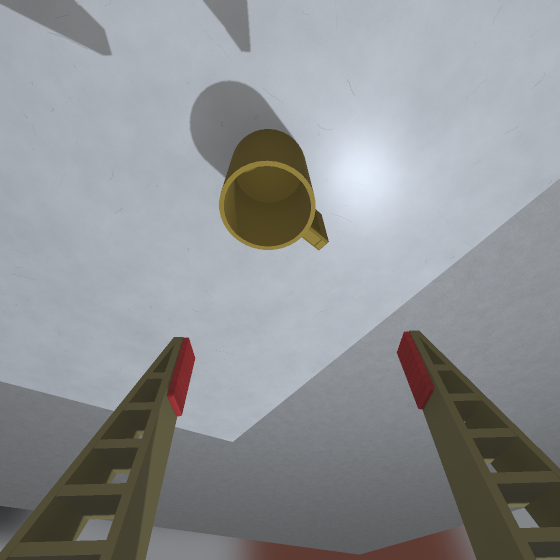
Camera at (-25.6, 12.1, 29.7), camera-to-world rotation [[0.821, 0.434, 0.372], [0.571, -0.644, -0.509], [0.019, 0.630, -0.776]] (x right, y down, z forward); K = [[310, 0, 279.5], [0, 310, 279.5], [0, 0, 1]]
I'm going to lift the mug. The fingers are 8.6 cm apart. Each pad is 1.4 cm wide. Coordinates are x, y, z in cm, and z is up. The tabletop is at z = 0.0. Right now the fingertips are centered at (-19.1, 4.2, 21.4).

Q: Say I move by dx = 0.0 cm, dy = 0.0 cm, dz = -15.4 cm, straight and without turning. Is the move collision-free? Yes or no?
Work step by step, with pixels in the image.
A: Path of the gripper's tip: (296, 344) to (284, 192)
Height above the table: 21.4 cm to 6.1 cm
After 13.0 cm, a finger hits the mug at (224, 199).
Answer: No
